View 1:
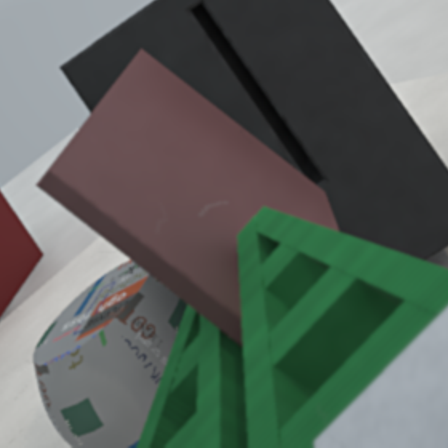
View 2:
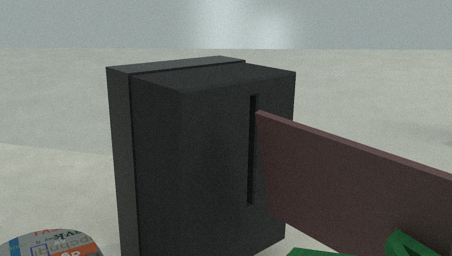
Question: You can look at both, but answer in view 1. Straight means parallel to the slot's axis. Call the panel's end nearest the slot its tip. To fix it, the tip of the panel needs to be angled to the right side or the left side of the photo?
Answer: It needs to be angled to the right side.
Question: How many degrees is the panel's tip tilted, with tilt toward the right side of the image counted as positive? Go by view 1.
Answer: -4°
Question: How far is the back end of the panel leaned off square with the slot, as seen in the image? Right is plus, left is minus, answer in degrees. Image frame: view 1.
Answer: 4°
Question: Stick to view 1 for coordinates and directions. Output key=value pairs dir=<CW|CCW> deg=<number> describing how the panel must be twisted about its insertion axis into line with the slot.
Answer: dir=CW deg=17
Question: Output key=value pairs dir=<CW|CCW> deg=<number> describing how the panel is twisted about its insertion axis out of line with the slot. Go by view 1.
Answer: dir=CCW deg=17
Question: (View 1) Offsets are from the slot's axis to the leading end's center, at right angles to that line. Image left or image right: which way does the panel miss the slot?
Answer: Image left
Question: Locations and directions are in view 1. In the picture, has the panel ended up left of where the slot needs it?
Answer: Yes
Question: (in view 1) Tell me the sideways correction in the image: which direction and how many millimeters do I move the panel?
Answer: Right, 4.9 mm
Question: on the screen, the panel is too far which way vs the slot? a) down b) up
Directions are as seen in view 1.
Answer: a
